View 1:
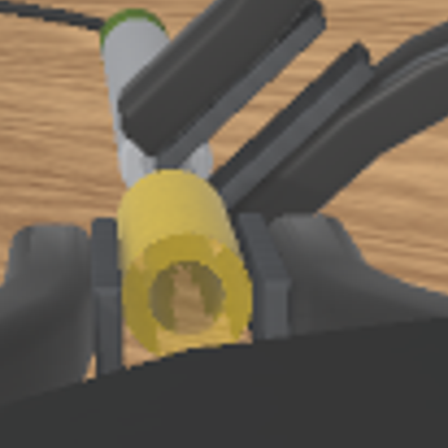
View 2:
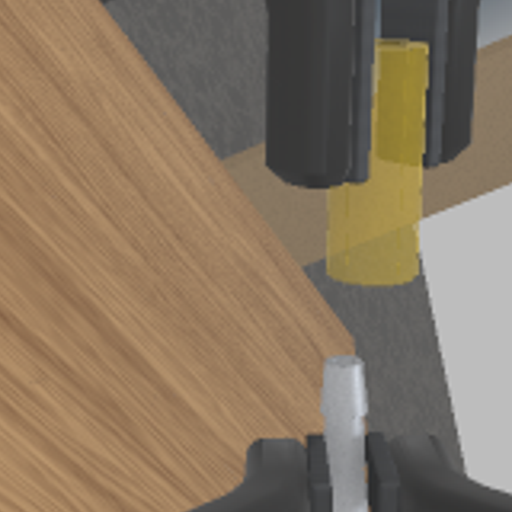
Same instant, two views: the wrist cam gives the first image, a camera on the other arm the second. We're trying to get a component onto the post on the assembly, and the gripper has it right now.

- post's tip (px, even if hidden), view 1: (182, 223)
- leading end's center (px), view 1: (171, 223)
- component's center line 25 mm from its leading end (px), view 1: (186, 293)
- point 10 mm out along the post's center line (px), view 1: (190, 250)
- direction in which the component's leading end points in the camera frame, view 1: [-0.01, -0.07, 1.00]
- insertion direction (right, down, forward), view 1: [-0.03, -0.12, 0.99]
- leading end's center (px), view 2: (371, 274)
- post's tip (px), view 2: (343, 361)
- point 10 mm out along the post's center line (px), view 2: (342, 280)
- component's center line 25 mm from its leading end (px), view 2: (379, 58)
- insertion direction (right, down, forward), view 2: [0.03, 0.96, 0.26]
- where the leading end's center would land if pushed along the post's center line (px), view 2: (372, 362)
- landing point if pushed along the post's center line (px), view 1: (164, 195)
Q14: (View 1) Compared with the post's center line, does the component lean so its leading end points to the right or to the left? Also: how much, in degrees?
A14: 0°
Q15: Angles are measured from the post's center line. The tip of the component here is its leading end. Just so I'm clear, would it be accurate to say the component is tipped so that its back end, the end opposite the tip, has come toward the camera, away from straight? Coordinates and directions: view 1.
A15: Yes
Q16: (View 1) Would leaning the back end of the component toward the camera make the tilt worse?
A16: Yes
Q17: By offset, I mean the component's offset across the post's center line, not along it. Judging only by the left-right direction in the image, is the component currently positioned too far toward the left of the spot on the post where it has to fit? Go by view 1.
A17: Yes
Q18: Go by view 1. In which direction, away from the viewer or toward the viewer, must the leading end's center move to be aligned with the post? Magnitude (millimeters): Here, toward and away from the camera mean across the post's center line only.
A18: away, 3 mm
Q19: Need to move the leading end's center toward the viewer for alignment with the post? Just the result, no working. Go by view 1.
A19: no
